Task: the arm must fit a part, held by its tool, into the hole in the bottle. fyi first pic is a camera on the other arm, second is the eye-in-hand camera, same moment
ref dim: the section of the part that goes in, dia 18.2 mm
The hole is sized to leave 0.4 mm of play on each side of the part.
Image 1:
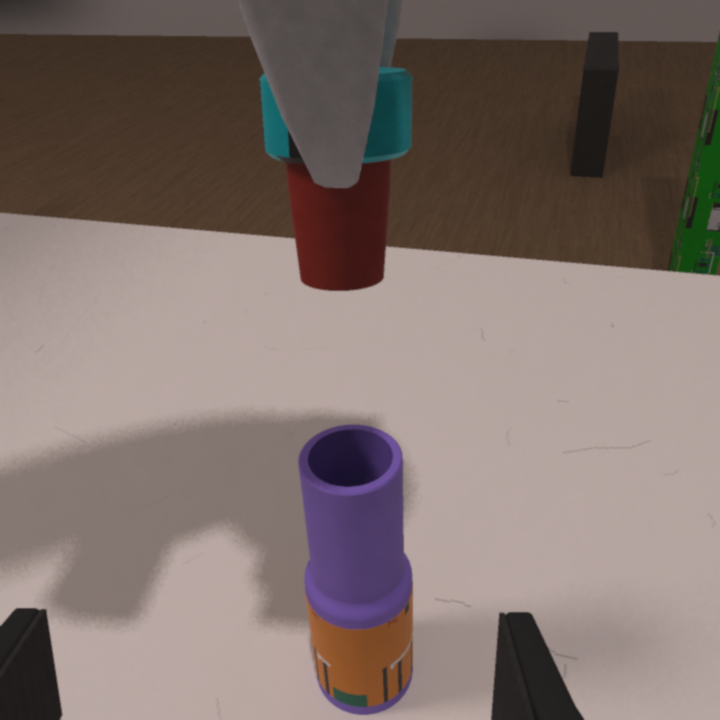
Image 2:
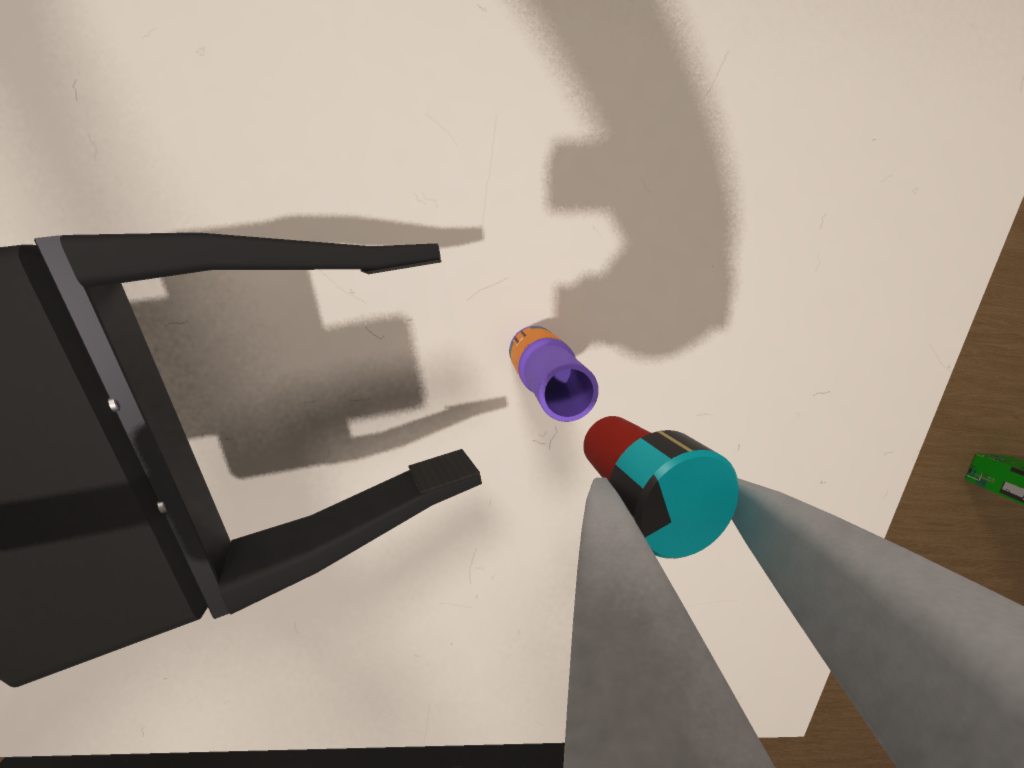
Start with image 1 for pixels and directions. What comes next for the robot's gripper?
Swing the part's back end 9° closer to the camera, pivoting on its tip. Move the part 0.001 m left. Then push it straight in.
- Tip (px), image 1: (342, 277)
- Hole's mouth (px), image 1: (350, 456)
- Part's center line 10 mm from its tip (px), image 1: (340, 224)
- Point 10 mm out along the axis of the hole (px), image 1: (347, 421)
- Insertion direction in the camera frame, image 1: [0.04, 0.83, 0.56]
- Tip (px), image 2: (608, 442)
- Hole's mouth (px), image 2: (569, 393)
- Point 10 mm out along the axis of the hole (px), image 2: (575, 401)
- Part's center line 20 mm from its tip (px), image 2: (648, 473)
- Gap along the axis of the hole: 0.045 m
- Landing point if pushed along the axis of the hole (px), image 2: (570, 395)
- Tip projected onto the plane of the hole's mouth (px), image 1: (353, 455)

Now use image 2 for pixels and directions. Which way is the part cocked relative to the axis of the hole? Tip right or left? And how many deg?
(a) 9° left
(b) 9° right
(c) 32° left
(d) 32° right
a
